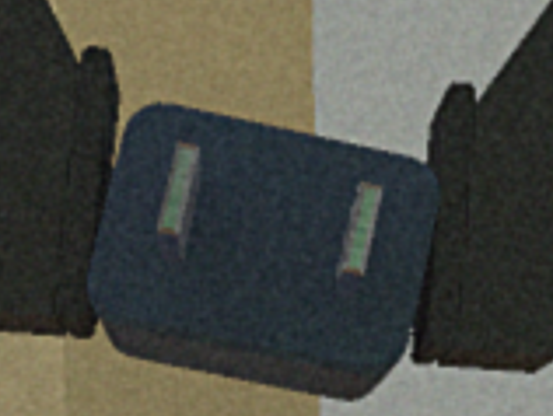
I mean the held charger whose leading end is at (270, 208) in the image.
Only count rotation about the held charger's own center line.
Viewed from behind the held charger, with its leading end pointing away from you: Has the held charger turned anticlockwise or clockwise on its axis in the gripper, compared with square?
anticlockwise
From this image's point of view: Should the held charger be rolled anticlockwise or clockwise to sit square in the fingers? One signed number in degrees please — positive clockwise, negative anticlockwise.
-7.4
